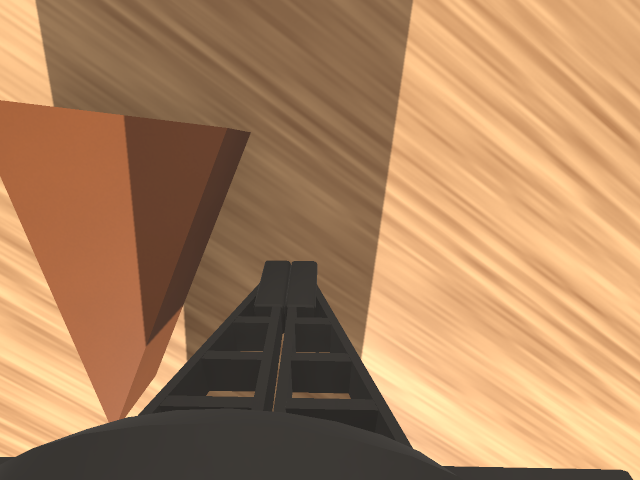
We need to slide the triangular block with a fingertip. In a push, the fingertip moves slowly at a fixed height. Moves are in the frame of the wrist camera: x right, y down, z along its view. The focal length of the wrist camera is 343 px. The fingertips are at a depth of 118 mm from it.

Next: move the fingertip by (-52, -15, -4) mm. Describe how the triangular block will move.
It slides along with almost no turn.

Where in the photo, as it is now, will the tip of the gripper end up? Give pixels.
(134, 231)

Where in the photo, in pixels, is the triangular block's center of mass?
(132, 226)

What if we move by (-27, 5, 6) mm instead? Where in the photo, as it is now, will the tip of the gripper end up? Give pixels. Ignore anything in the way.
(219, 287)

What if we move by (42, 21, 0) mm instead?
(414, 334)

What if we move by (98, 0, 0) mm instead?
(577, 274)
